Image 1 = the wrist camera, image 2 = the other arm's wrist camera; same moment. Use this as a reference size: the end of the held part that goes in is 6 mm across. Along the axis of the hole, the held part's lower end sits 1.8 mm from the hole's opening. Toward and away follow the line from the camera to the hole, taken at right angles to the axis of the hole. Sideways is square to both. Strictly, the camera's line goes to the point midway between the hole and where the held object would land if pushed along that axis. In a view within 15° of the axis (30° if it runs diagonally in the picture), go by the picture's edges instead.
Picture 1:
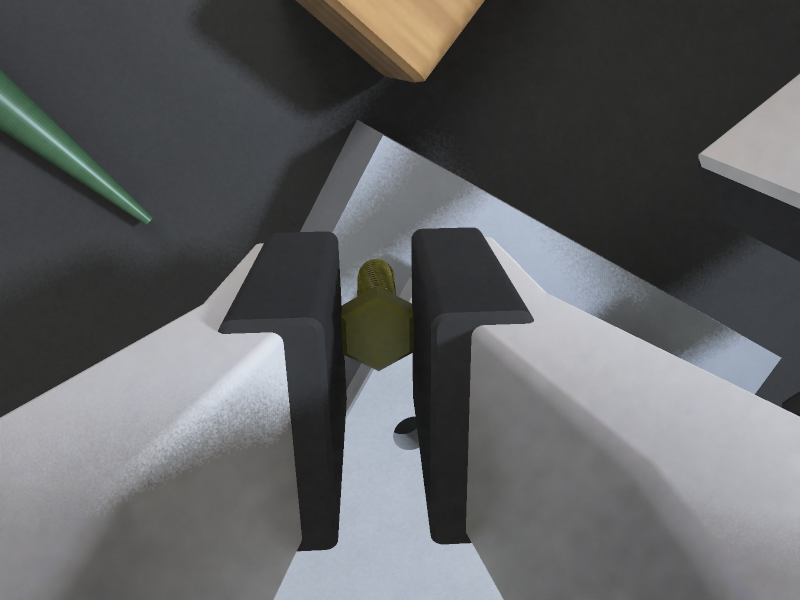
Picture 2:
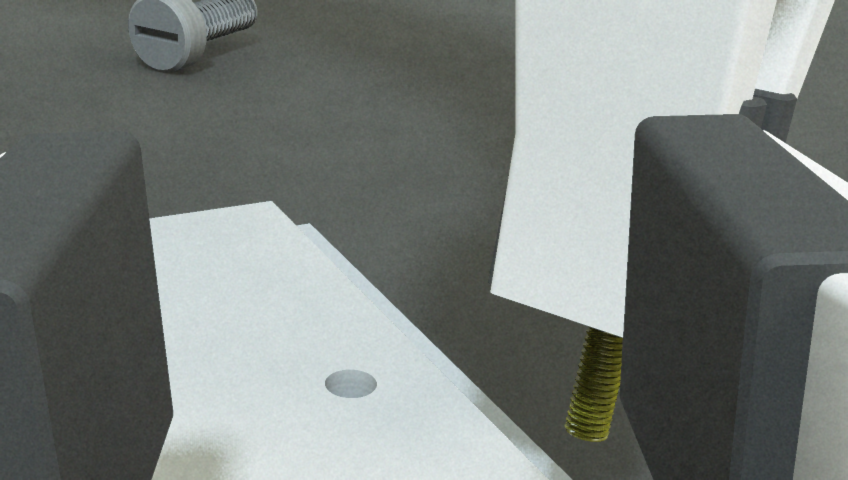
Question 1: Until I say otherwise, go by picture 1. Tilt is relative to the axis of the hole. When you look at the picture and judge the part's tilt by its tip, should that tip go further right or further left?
The tip should go further left.
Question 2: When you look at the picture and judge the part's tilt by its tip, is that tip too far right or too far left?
The tip is too far right.
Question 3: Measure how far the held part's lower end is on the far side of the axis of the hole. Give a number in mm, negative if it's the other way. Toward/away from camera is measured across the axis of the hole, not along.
-33.0
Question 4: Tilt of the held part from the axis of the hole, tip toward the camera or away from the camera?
away
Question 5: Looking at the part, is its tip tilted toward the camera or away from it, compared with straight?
away
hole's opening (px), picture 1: (412, 433)
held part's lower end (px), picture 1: (375, 275)
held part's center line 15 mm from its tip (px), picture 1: (377, 310)
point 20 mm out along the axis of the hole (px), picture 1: (444, 502)
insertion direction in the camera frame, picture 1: [-0.24, -0.37, 0.90]
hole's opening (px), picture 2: (350, 383)
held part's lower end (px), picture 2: (585, 432)
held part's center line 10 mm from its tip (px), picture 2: (602, 363)
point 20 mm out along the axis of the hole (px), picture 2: (356, 257)
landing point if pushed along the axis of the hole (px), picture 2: (584, 443)
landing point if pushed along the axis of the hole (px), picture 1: (373, 271)
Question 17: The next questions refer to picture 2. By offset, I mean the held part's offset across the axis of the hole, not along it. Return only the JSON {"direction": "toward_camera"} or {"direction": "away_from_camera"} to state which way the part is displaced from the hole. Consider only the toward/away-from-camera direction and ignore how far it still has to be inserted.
{"direction": "toward_camera"}
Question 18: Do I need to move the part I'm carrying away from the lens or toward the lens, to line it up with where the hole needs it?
I need to move it away from the lens.
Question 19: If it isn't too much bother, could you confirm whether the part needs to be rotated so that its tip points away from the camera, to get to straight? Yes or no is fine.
Yes
